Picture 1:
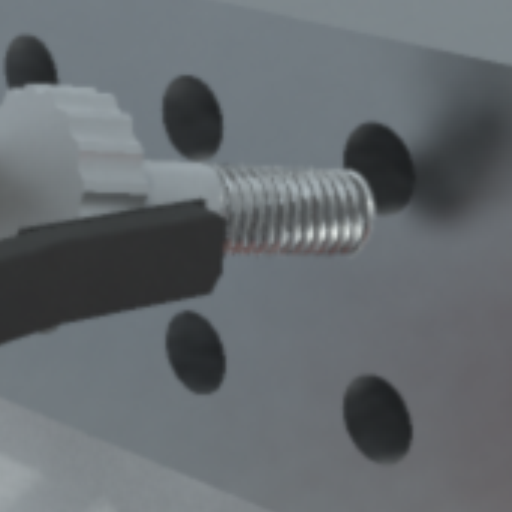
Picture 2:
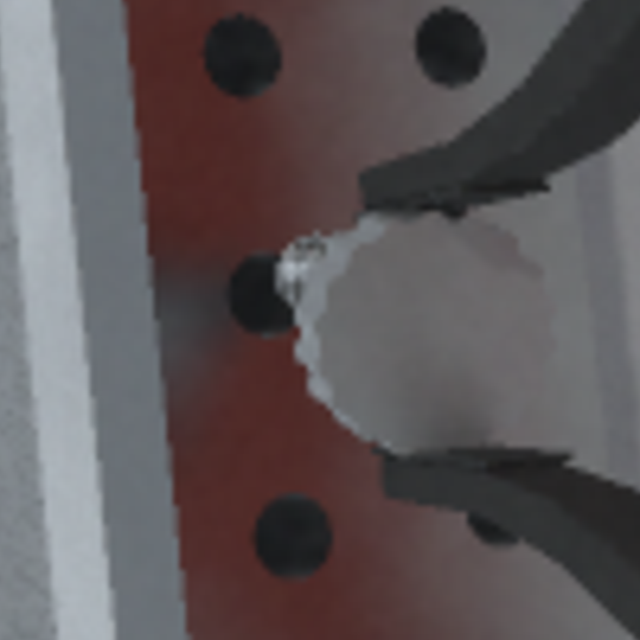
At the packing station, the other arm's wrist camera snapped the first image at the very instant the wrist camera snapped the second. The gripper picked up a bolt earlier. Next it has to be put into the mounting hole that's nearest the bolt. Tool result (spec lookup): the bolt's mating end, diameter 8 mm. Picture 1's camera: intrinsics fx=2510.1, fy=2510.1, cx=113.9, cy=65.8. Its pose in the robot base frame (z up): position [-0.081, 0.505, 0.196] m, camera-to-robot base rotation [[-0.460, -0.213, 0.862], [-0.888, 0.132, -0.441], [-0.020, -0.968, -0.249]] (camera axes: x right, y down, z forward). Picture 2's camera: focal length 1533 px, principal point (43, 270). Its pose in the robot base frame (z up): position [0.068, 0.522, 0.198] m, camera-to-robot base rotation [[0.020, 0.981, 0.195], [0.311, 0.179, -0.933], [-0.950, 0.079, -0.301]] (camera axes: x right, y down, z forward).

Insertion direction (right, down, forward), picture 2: [-0.30, 0.07, 0.95]
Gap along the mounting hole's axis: 5 mm
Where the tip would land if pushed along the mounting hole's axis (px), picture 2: (290, 277)
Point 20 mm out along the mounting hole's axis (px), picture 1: (219, 218)
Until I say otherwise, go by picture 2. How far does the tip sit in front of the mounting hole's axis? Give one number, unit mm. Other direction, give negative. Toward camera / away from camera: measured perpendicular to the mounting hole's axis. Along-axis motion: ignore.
-3
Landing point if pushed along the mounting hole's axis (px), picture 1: (390, 201)
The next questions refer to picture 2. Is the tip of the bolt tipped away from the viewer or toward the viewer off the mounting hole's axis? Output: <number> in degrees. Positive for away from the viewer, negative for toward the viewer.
13
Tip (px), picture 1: (349, 214)
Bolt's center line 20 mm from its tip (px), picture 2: (380, 308)
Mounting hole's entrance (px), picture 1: (378, 169)
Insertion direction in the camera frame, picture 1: [0.74, -0.18, 0.64]
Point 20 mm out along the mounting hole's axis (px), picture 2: (366, 281)
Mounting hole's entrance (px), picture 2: (267, 294)
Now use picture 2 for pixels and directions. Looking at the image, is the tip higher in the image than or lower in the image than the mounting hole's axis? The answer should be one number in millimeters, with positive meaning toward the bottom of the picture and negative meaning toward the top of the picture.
-1
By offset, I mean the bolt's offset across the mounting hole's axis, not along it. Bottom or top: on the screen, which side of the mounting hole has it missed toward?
top
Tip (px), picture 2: (315, 273)
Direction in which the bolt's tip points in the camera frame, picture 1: [0.85, 0.06, 0.53]
